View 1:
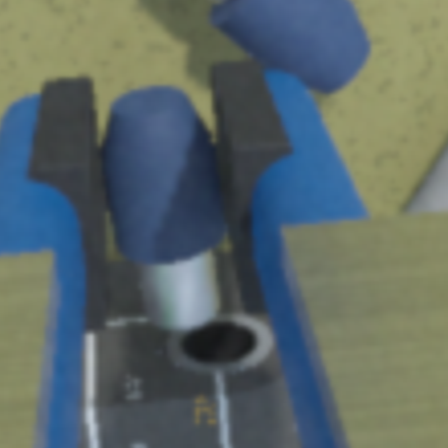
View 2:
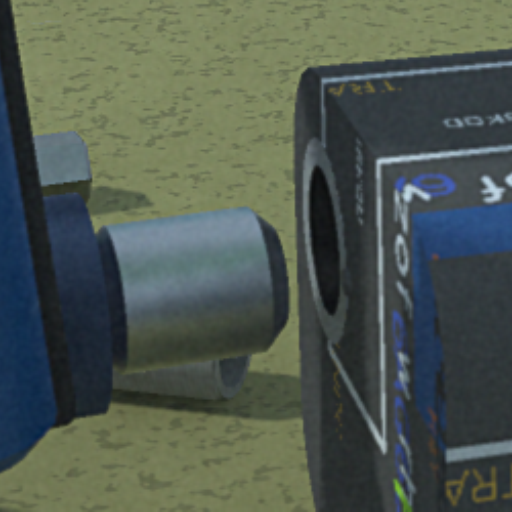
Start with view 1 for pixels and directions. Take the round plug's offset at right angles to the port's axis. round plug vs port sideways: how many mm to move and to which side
4.8 mm, right
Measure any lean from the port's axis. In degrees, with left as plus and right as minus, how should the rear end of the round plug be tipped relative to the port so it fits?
-3°
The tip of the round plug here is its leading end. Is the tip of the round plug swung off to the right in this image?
Yes.
